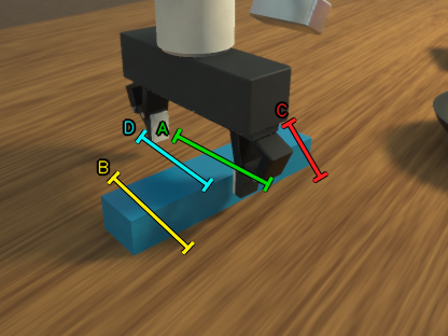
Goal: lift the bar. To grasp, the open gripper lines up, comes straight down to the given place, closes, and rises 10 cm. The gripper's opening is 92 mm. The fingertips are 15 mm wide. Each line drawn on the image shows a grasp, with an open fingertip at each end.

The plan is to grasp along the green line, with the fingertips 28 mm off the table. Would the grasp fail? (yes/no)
yes
